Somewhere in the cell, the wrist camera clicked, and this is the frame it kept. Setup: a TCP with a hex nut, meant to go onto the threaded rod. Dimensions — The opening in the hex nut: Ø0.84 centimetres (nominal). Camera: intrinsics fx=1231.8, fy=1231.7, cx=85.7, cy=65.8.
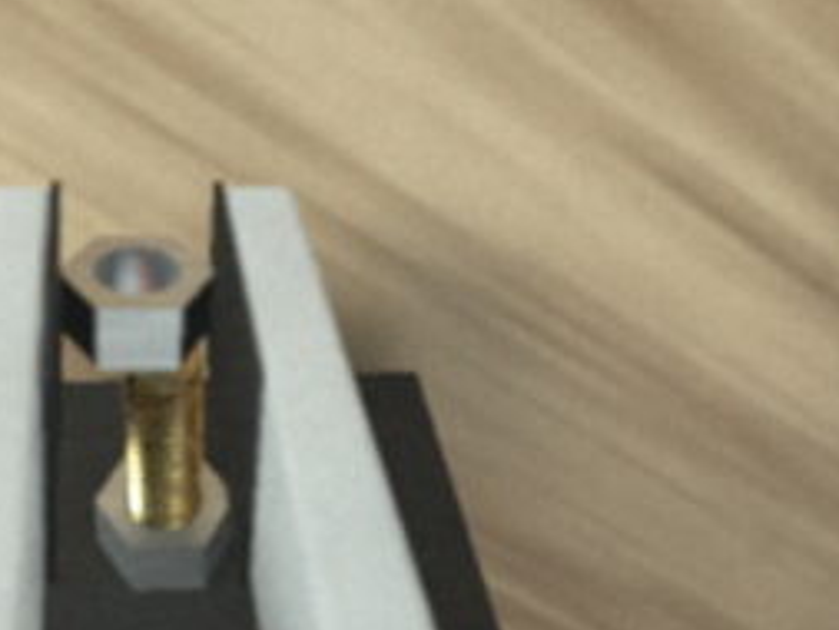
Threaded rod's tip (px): x=163, y=359
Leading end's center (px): x=135, y=331
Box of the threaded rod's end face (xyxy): [124, 332, 201, 387]
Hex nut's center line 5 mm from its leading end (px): x=136, y=286
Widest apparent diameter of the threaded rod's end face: 77 px
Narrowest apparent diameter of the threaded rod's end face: 55 px
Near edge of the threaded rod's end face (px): x=164, y=387
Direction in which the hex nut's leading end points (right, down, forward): [0.00, 0.92, 0.38]
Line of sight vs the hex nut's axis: 55.3°
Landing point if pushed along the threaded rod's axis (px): x=136, y=371
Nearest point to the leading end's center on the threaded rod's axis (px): x=162, y=319
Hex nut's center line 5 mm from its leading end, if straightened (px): x=134, y=291
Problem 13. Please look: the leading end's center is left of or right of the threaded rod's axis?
Left
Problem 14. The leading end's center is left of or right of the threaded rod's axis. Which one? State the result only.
Left
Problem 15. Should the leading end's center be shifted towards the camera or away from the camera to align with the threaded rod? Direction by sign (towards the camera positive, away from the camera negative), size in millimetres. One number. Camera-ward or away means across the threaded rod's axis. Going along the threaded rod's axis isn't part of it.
-1.6
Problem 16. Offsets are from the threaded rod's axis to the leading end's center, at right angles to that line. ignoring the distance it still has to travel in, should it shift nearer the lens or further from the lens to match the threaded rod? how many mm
further from the lens, 1.6 mm
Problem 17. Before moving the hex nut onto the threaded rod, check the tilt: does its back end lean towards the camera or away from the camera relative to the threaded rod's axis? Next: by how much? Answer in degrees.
Away, 8.2°
